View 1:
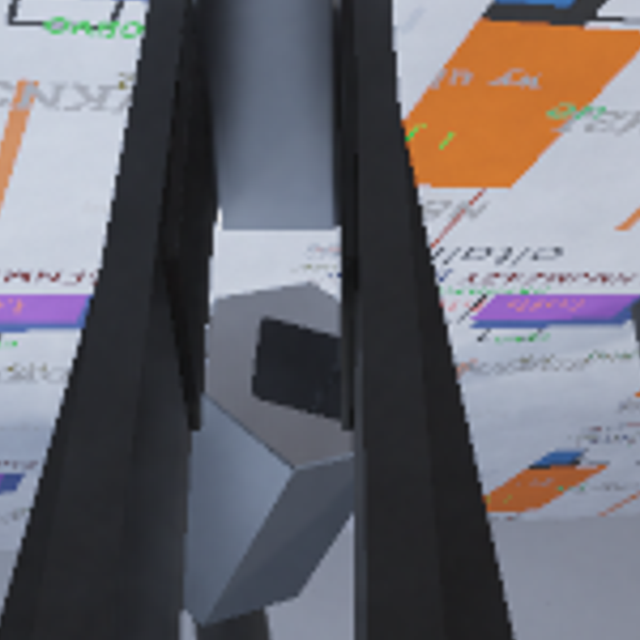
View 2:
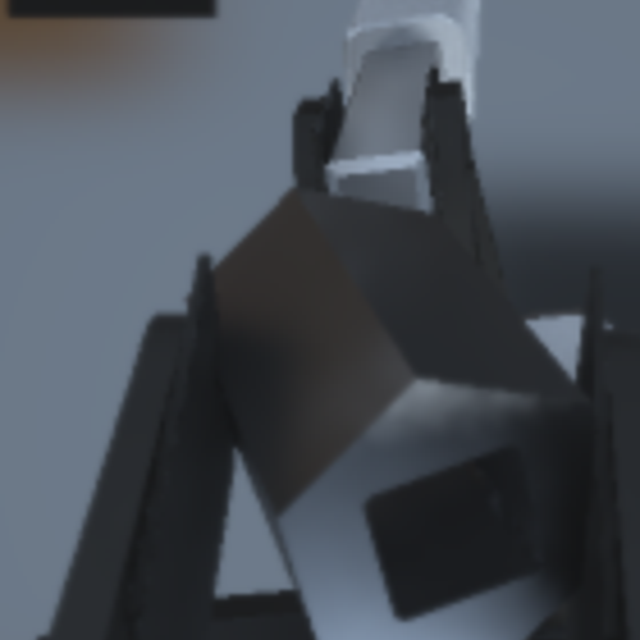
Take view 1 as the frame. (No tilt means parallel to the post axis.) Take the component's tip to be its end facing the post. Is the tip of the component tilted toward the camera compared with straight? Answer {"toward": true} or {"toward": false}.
{"toward": false}
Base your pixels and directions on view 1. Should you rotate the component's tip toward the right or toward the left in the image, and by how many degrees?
Toward the left, 19.6°
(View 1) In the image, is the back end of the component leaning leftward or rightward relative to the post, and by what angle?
Leftward, 19.6°
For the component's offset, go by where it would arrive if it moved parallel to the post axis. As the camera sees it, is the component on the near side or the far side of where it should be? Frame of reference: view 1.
the far side
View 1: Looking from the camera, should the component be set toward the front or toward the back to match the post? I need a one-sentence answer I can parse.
It should be set toward the front.
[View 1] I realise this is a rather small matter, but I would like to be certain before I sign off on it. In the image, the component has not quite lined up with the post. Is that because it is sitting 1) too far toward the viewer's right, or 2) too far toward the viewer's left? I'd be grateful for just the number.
1
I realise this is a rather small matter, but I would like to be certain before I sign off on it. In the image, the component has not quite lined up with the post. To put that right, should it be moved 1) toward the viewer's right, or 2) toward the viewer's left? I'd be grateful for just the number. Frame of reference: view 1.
2
